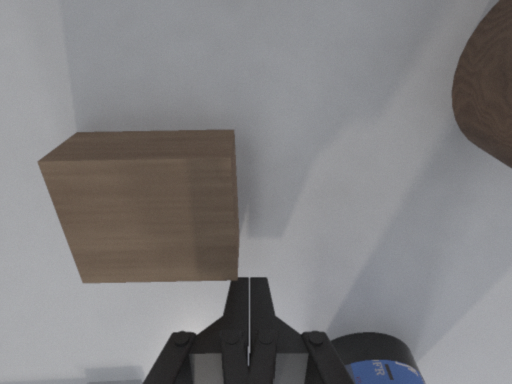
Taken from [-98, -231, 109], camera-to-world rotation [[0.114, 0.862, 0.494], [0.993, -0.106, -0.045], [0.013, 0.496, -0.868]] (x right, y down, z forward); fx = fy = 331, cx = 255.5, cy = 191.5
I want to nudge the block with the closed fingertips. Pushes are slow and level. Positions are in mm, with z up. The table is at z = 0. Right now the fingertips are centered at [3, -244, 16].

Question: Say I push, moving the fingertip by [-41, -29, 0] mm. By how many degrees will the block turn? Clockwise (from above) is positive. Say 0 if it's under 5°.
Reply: 0
